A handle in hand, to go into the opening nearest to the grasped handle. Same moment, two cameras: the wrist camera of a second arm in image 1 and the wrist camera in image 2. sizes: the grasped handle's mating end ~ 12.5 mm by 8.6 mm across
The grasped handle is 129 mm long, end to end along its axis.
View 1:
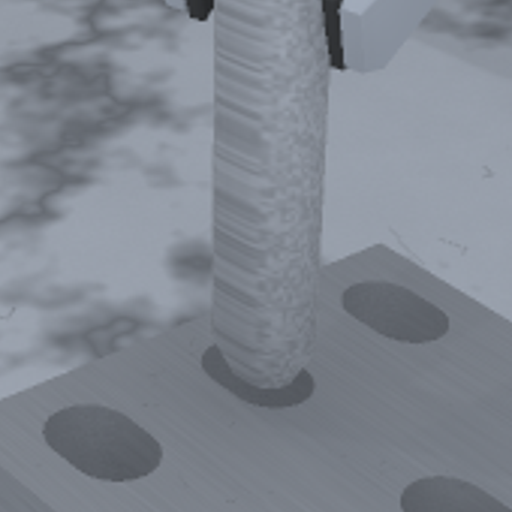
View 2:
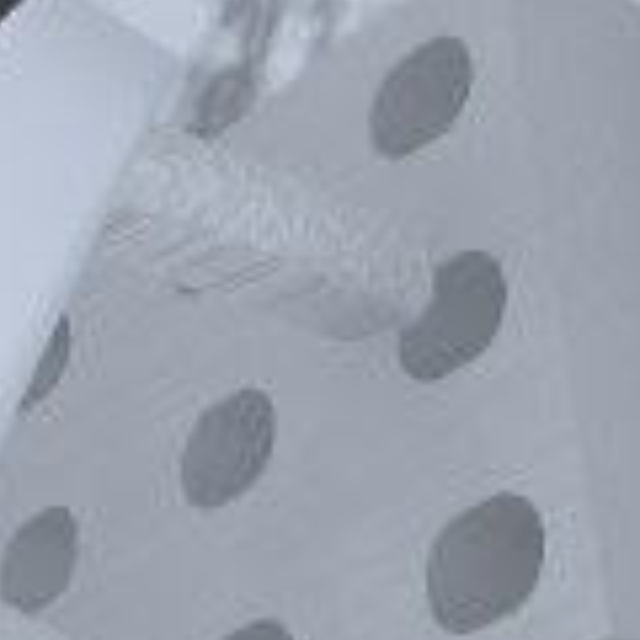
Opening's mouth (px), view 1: [257, 372]
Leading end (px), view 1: [262, 372]
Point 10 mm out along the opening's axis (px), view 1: [268, 295]
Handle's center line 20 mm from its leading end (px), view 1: [267, 199]
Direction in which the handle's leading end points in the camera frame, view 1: [0.01, 0.80, 0.60]
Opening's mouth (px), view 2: [449, 315]
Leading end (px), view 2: [402, 298]
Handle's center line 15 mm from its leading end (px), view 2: [281, 249]
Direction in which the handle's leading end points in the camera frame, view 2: [0.57, 0.35, 0.74]
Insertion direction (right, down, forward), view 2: [0.67, 0.29, 0.69]
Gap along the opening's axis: 2.6 mm
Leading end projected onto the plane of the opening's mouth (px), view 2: [424, 304]
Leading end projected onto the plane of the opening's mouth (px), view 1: [259, 392]
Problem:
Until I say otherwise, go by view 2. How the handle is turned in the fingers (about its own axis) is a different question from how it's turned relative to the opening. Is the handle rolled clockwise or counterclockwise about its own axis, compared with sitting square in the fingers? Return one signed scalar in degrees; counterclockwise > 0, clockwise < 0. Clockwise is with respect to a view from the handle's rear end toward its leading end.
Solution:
-25.1
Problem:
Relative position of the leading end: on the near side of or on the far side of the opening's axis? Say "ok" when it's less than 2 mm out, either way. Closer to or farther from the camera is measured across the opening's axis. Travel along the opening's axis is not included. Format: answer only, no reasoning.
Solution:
Far side
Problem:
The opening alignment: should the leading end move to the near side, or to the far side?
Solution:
Near side
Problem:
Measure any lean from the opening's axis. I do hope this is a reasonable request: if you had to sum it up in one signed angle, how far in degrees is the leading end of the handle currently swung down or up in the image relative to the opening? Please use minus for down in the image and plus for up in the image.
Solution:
-4.4°
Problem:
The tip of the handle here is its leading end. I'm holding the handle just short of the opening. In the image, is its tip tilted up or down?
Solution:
Down
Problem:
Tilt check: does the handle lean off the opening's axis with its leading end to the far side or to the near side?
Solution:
Far side
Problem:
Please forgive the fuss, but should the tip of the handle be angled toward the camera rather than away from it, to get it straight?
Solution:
Yes
